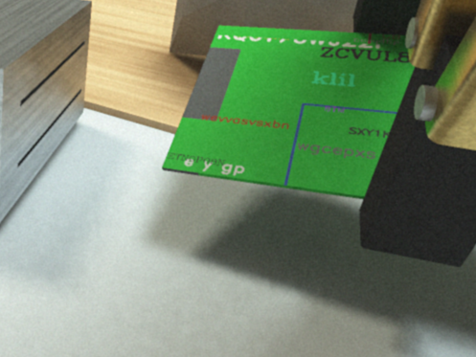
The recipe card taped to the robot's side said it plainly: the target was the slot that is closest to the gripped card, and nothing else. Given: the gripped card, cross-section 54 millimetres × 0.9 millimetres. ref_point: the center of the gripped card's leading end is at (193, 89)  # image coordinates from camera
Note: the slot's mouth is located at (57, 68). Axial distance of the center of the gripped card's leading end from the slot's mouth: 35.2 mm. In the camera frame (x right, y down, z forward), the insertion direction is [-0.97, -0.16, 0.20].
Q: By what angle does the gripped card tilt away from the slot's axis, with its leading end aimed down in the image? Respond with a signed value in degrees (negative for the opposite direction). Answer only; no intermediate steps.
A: 4
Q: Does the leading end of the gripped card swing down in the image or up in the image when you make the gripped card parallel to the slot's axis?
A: up
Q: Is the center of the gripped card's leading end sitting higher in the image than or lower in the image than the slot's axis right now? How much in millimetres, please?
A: 0.0 mm
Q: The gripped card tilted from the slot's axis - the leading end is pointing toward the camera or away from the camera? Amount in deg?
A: away, 11°
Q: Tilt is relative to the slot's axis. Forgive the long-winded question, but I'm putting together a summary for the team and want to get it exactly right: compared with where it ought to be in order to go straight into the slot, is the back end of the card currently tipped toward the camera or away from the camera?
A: Toward
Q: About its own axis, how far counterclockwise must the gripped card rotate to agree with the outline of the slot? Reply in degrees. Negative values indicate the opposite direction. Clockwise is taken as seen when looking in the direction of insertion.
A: -23
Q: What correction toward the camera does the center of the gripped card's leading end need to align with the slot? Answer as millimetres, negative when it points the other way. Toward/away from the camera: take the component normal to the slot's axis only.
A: -0.2
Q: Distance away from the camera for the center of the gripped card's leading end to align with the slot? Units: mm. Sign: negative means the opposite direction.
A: 0.2
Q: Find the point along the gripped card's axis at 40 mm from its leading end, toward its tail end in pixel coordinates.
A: (367, 106)
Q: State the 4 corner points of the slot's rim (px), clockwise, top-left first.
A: (22, 99), (84, 40), (83, 44), (21, 105)
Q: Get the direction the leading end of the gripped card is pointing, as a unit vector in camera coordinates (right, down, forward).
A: [-0.92, -0.09, 0.39]
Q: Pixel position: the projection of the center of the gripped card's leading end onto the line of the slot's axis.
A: (193, 89)
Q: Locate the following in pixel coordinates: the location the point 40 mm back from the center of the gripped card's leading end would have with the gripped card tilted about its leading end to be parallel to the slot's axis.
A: (363, 116)
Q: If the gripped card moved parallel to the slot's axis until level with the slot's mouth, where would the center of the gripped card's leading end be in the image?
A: (57, 68)
